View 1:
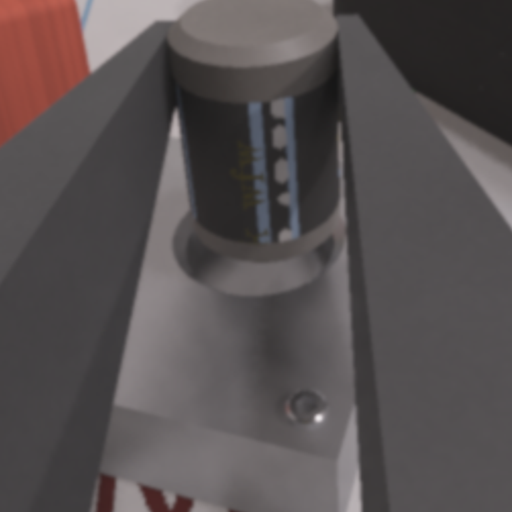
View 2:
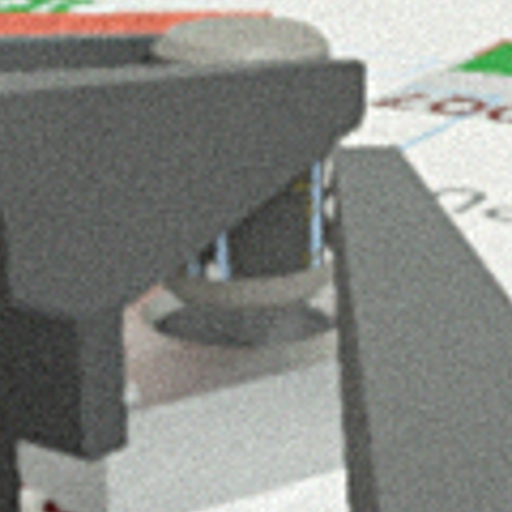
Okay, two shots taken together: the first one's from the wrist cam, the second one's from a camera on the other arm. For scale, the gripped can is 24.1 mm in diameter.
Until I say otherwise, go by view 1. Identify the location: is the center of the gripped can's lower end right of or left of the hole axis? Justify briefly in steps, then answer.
Lower end at (267, 221), hole at (259, 233)
Gap along the axis ≈ 4.0 mm
Pushed straight in, it lands at (268, 240)
Its miss has a component of 8.6 px right
Scale that way ≈ 5.97 px/mm
Offset = 8.6 / 5.97 = 1.4 mm
=> Right

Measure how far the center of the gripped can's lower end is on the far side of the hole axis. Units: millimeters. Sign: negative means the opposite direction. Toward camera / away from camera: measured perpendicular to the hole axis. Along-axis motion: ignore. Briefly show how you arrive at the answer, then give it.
View 1: lower end at (267, 221), hole at (259, 233)
View 2: lower end at (245, 290), hole at (244, 311)
Let g be the gap along the axis, d the offset away from view 1's camera, and s the offset to the right in view 1
s ≈ 1.4 mm
In view 1 it looks 1.9 mm out along the axis: 0.78 g + 0.63 d = 1.9
In view 2 it looks 0.2 mm across the axis (right is positive): 0.55 d + 0.84 s = 0.2
Solving: g = 3.9 mm, d = -1.8 mm
=> -1.8

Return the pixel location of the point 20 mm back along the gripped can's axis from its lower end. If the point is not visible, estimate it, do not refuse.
(259, 116)

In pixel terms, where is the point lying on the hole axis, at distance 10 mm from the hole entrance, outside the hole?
(255, 185)

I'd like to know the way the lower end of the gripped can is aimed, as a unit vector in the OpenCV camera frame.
[0.03, 0.87, 0.49]

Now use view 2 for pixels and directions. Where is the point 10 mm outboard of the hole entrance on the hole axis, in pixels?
(243, 244)

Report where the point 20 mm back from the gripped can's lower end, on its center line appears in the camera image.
(243, 151)

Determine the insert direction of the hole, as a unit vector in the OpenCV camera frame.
[0.02, 0.93, 0.36]

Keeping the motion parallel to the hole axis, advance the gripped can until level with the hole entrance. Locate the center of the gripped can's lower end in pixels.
(245, 317)

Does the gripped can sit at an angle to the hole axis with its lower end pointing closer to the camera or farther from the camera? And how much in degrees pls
0°
